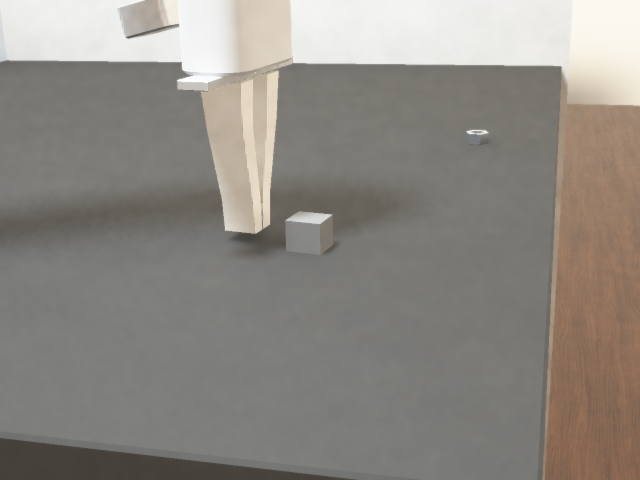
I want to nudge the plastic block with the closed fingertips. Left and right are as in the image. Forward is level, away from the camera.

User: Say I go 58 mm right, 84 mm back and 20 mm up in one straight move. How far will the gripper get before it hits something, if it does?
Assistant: About 31 mm
